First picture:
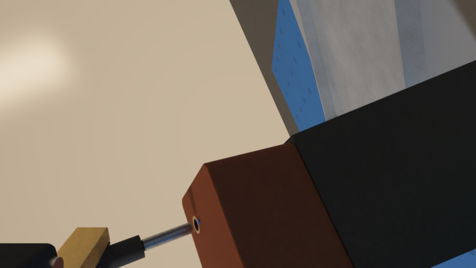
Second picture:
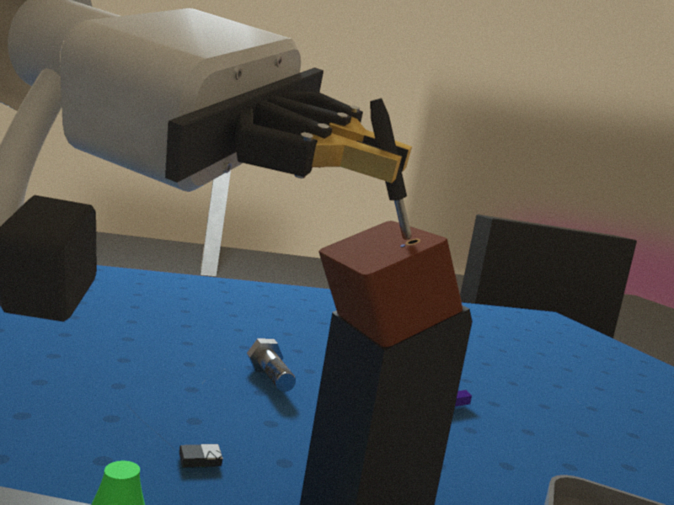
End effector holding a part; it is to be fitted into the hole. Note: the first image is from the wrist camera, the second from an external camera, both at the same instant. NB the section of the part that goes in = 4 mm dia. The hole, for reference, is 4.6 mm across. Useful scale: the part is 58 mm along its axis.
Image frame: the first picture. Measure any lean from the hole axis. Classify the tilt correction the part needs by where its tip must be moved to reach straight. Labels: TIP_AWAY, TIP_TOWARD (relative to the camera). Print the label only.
TIP_AWAY
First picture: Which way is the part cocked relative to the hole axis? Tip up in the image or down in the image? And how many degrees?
up, 2 deg
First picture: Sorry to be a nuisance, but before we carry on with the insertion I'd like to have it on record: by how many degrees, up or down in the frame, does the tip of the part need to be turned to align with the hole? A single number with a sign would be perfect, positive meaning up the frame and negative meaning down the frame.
-2°
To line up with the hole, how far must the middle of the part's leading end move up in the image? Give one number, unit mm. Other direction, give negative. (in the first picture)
0.3
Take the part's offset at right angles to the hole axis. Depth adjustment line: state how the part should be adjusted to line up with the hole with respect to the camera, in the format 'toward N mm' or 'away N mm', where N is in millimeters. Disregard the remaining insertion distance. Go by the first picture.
away 1.9 mm
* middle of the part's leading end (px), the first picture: [192, 227]
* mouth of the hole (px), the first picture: [196, 224]
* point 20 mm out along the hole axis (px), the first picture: [140, 243]
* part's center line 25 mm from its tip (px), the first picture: [120, 254]
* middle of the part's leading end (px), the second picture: [407, 238]
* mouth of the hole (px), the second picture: [413, 241]
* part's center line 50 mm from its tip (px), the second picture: [380, 120]
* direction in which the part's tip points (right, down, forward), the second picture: [0.25, 0.93, 0.28]
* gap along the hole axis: 2.1 mm
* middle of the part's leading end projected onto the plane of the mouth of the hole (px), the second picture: [408, 243]
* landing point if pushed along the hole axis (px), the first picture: [197, 225]
